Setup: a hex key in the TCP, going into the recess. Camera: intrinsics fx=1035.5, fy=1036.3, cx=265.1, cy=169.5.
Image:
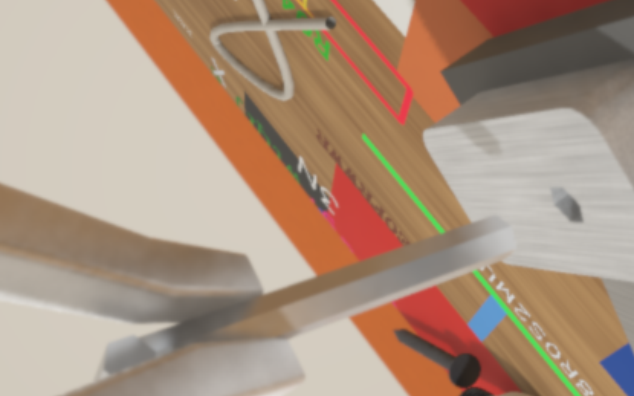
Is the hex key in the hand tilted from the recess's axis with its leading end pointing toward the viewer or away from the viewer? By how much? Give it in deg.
18 degrees away

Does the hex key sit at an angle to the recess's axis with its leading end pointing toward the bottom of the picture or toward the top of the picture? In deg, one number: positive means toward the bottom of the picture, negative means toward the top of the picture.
+13

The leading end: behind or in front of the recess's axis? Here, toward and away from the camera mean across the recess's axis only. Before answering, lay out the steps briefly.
Leading end at [502, 236], recess at [566, 204]
Gap along the axis ≈ 12.0 mm
Pushed straight in, it lands at [556, 197]
Its miss has a component of 3.6 px away from the viewer
Scale that way ≈ 2.48 px/mm
Offset = 3.6 / 2.48 = 1.5 mm
So: Behind
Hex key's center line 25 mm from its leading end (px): [382, 278]
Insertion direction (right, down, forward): [0.81, -0.54, 0.22]
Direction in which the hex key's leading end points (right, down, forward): [0.86, -0.24, 0.44]
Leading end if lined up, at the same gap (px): [513, 244]
